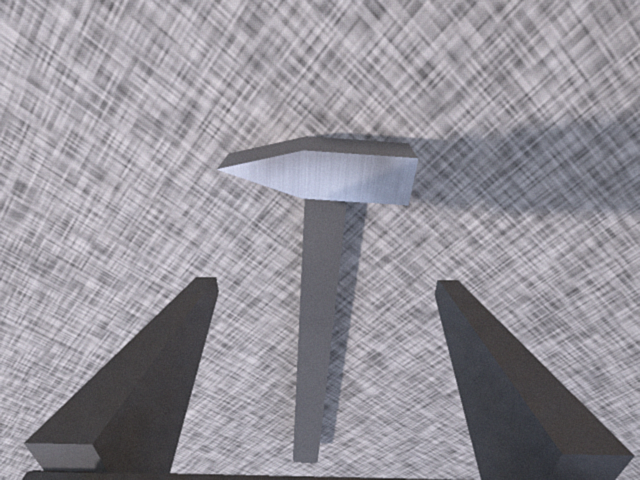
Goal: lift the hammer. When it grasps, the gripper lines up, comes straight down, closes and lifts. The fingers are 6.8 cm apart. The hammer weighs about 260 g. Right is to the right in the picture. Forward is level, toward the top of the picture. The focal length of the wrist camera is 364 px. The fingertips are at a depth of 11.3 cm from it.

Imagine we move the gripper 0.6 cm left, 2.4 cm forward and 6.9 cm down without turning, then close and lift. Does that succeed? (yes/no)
no

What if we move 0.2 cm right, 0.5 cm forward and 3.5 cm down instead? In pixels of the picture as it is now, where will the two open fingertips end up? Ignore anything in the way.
(244, 216) and (420, 218)

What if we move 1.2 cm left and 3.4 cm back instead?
(197, 357) and (385, 360)
